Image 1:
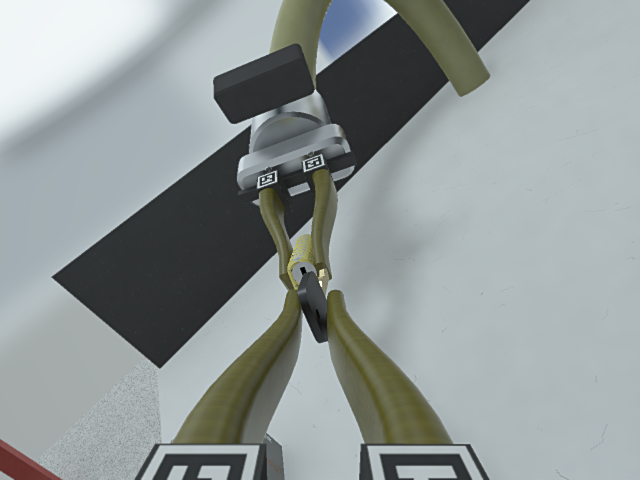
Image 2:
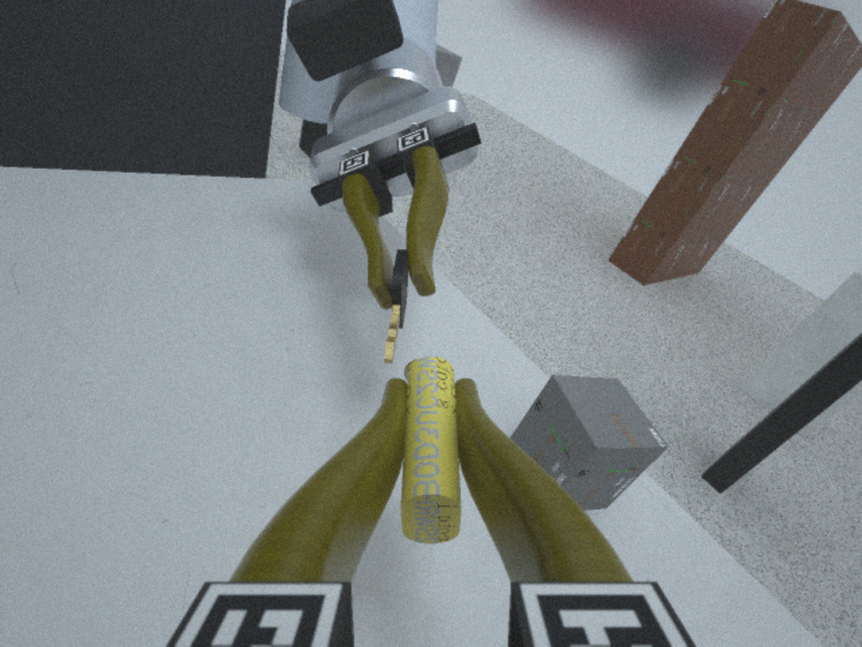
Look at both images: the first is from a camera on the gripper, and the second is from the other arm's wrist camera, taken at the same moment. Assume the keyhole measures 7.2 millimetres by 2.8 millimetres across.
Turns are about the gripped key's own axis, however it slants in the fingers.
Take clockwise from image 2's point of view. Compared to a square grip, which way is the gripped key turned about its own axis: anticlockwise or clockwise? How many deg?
clockwise, 22°
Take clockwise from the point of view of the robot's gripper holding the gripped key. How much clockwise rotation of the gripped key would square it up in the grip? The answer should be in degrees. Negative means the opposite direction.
22
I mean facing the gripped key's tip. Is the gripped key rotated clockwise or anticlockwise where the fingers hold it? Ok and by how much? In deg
clockwise, 22°
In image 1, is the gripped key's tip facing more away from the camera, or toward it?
away
